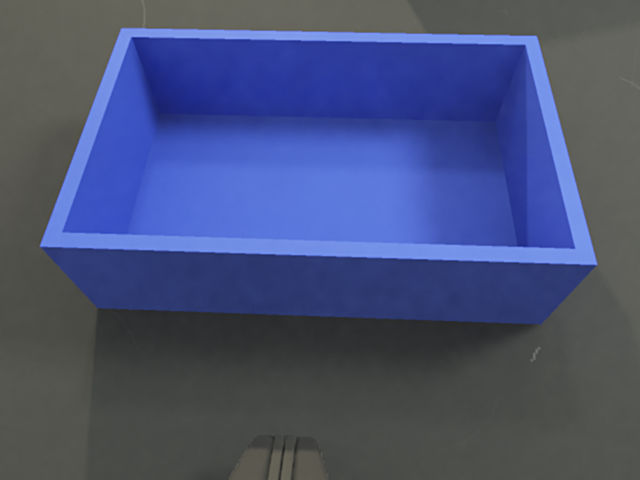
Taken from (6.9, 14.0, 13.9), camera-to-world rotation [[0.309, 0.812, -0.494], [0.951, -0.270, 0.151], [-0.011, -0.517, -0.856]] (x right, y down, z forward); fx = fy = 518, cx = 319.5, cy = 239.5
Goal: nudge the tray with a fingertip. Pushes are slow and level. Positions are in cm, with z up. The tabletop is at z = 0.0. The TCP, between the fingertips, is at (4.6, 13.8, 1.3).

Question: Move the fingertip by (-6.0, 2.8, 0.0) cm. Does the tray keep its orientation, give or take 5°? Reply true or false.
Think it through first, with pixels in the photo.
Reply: The push goes from (285, 443) to (320, 206).
In the photo, it goes mostly up.
The center of mass is at (321, 179).
The push's line passes through the center of mass.
Pushing up, through the center of mass, slides it with almost no turn.
Answer: true

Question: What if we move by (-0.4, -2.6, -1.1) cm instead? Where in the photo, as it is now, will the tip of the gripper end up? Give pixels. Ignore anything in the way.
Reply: (182, 469)

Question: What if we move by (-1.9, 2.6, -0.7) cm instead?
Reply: (361, 342)

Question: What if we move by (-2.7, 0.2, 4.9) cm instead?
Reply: (235, 235)
